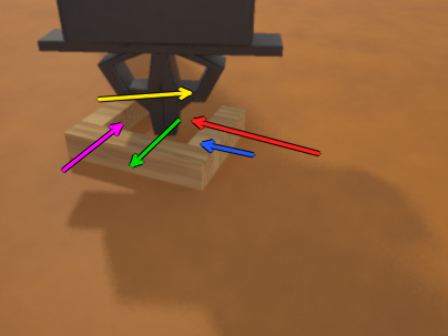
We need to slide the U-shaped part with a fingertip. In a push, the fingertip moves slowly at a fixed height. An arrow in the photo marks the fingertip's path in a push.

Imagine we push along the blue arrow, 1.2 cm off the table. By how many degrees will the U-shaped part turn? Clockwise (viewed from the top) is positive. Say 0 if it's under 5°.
0
